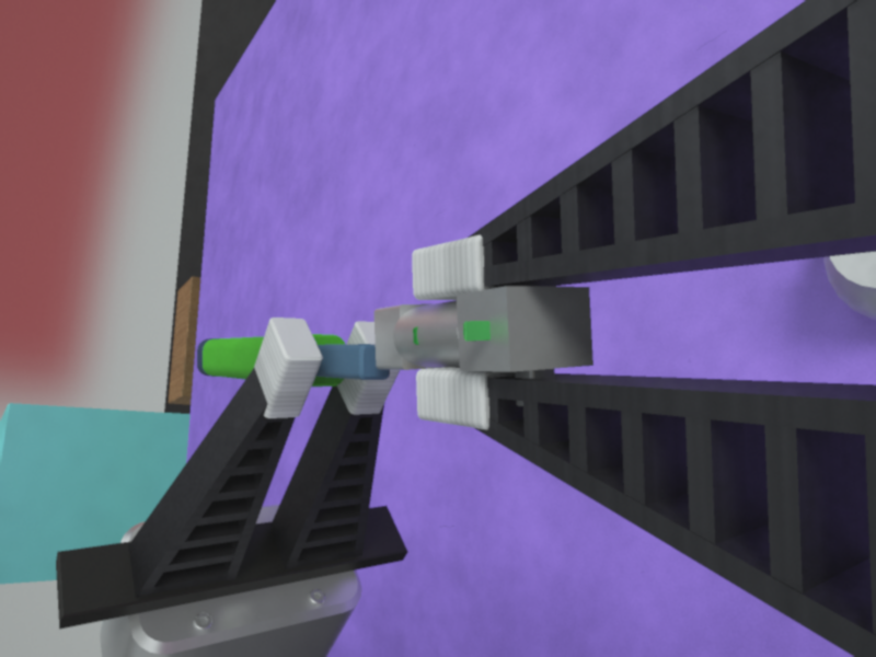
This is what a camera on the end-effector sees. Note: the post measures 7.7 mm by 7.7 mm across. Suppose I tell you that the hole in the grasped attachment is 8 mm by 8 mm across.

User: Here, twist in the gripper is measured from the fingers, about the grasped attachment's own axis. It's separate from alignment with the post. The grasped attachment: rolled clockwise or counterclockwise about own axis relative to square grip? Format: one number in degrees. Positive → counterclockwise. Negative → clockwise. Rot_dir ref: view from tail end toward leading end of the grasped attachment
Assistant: 0.1
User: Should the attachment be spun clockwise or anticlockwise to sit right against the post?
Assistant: clockwise
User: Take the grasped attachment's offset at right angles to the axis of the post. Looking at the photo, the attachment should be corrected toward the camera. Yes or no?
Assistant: Yes
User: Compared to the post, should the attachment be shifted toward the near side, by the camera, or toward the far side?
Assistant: Toward the near side, 3.5 mm.
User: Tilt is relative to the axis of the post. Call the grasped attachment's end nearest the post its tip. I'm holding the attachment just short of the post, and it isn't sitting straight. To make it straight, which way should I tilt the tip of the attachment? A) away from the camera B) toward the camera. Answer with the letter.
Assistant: B
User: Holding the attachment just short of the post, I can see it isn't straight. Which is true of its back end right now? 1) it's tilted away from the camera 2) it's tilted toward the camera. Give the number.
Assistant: 2
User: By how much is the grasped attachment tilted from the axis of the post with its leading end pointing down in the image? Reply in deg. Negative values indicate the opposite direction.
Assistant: 0.9
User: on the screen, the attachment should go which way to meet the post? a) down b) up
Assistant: a
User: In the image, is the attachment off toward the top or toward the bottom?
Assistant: Top
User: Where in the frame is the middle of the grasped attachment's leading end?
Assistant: [401, 338]
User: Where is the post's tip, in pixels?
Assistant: [376, 362]
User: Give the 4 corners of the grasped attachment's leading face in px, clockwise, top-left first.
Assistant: [373, 308], [426, 308], [429, 366], [375, 369]
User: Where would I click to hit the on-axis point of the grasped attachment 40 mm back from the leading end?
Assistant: [512, 330]
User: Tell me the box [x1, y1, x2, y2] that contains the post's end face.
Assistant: [363, 347, 389, 376]
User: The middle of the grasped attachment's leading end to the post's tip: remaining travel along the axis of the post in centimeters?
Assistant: 0.46 cm
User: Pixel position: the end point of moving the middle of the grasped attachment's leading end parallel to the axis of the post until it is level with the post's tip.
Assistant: [390, 338]
